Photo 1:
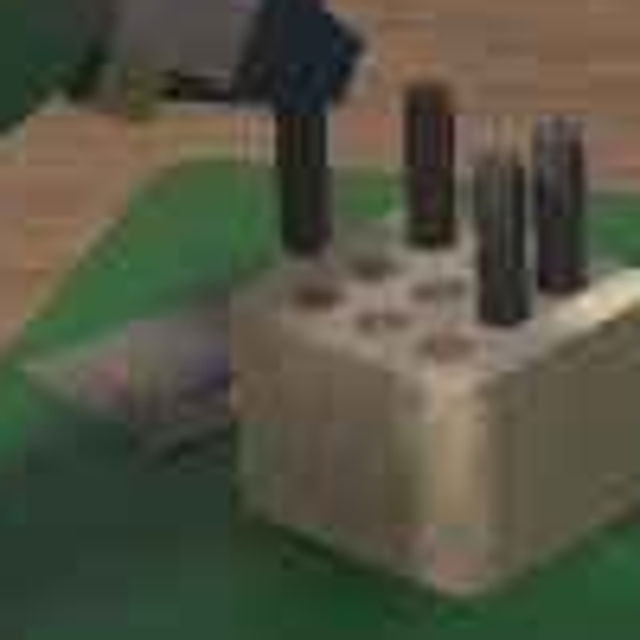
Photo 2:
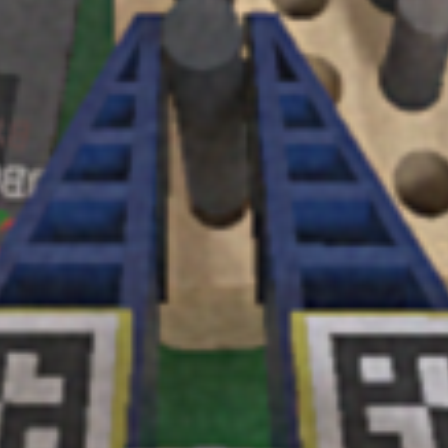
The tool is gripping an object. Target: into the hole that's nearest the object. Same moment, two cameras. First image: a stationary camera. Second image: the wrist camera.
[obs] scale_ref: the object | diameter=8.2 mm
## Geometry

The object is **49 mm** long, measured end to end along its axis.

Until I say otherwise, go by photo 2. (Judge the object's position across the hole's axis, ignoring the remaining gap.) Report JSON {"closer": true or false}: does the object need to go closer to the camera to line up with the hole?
{"closer": false}

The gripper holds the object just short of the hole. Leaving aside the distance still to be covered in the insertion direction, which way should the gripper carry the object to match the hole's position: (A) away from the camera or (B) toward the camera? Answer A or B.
A

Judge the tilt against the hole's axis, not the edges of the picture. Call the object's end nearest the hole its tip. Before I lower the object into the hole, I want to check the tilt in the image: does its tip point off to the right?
Yes
